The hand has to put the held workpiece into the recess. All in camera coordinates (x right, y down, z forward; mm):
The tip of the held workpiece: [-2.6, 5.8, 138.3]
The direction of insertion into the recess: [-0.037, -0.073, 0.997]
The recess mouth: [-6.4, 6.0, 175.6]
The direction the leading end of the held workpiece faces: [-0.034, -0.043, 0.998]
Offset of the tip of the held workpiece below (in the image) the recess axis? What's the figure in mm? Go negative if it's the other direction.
-2.9
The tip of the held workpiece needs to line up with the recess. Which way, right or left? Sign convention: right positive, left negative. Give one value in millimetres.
-2.4
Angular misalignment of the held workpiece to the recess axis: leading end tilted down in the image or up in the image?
Down
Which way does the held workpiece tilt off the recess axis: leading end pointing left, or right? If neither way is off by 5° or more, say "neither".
neither
